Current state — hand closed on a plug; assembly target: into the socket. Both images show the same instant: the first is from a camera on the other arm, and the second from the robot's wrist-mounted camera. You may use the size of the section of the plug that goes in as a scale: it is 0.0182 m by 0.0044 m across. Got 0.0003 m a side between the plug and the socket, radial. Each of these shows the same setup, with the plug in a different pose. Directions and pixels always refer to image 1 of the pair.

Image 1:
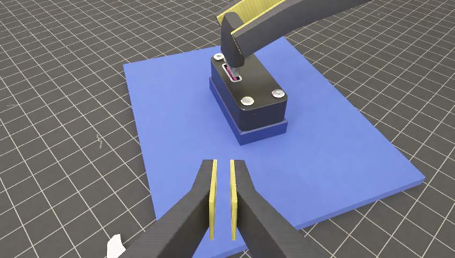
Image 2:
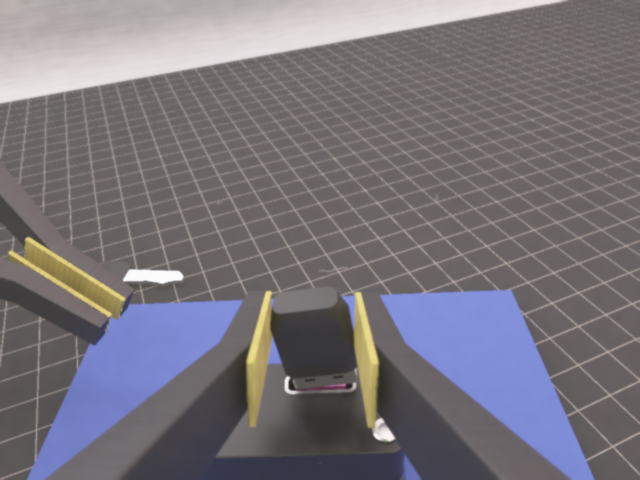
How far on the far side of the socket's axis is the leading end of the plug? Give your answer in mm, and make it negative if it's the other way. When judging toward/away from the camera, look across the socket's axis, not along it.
1.9

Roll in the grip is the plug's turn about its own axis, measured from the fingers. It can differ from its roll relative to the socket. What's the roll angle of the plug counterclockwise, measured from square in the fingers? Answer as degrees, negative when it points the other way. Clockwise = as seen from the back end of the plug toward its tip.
0

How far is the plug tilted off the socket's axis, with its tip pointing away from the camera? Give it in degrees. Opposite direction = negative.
6

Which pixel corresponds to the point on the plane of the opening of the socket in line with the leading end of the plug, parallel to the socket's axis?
(231, 70)

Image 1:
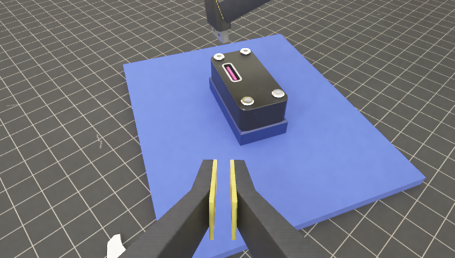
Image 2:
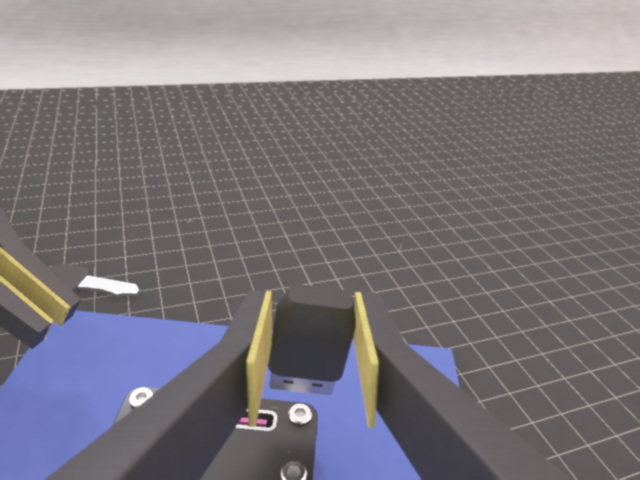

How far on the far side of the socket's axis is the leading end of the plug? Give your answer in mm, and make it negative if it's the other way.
15.2

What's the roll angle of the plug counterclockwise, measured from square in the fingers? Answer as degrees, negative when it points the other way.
0

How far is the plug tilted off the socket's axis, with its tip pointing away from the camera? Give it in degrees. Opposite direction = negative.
-3

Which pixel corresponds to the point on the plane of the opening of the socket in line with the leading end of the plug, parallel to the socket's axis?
(221, 58)

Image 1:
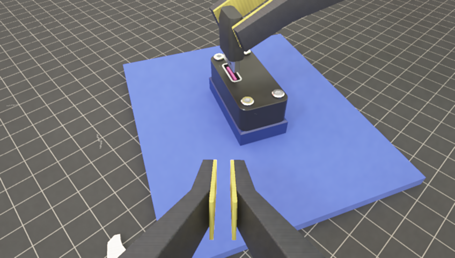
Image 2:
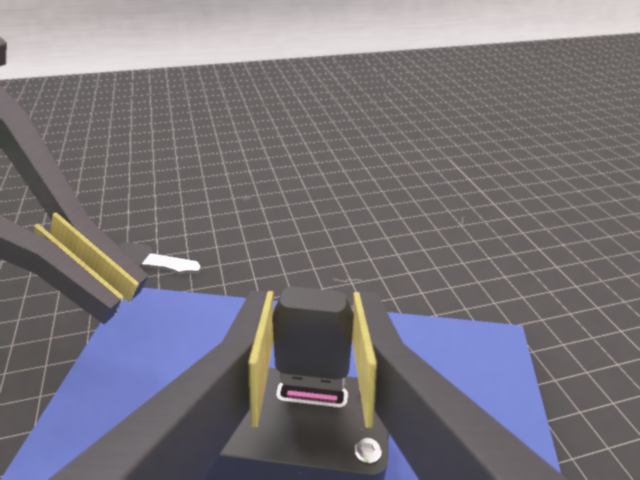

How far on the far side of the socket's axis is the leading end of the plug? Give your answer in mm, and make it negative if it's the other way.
0.0

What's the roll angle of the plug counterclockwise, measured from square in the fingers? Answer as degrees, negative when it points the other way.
-7

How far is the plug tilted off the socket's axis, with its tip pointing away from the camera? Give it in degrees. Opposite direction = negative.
0

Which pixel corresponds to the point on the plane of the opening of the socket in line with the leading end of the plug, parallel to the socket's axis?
(231, 72)

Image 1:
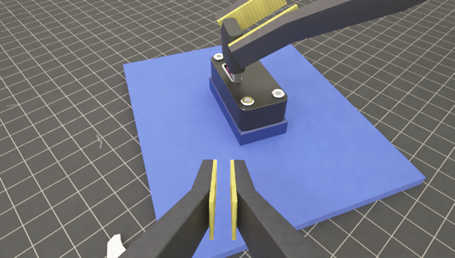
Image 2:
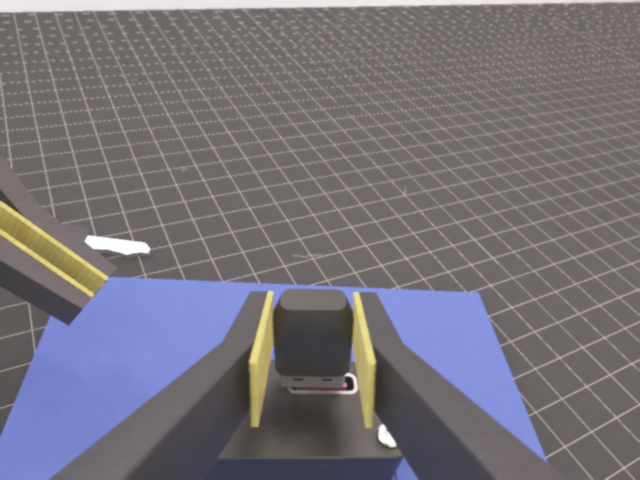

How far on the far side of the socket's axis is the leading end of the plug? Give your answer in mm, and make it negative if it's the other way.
-2.8

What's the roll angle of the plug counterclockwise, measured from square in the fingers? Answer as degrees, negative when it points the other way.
0

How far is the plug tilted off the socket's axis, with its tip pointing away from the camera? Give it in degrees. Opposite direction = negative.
8

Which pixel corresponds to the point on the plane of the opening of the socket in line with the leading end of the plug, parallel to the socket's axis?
(233, 74)

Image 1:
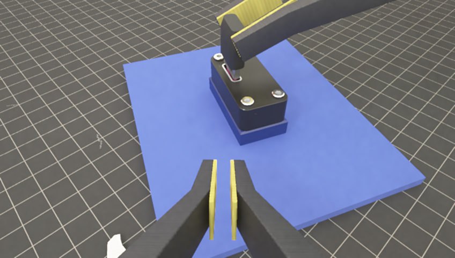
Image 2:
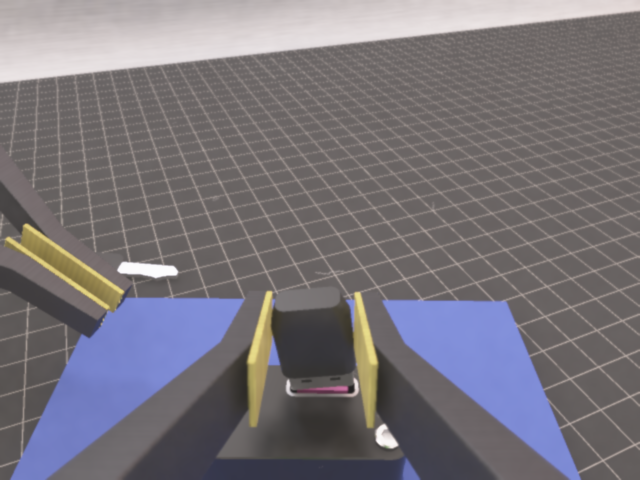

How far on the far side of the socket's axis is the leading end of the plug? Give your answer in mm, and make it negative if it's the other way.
0.0

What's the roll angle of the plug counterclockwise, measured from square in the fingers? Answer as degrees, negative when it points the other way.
0

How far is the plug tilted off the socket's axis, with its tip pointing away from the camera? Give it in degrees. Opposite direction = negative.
7

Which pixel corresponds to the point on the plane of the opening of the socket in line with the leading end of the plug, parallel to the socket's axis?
(231, 72)

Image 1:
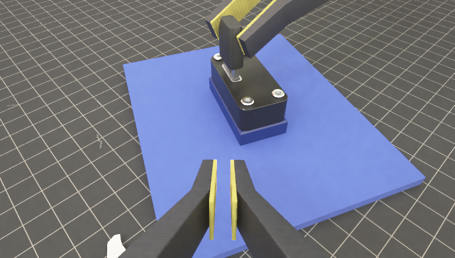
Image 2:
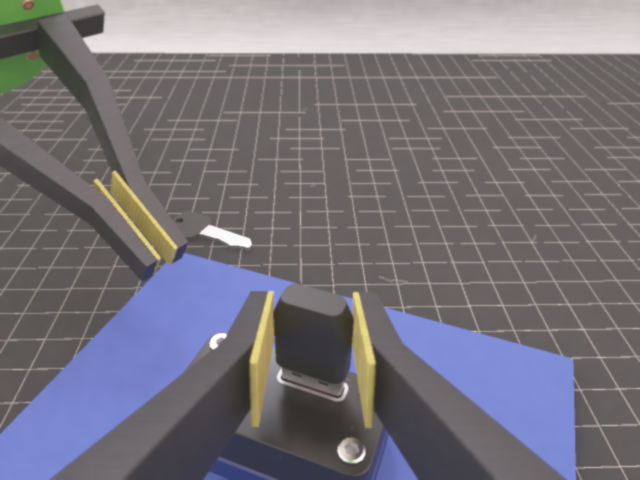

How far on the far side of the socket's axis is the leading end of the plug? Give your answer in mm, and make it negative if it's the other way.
-0.1

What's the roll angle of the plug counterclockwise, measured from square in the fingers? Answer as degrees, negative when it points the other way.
-21

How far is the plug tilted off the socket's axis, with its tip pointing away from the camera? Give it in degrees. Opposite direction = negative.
0

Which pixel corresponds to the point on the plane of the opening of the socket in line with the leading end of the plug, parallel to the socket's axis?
(231, 72)
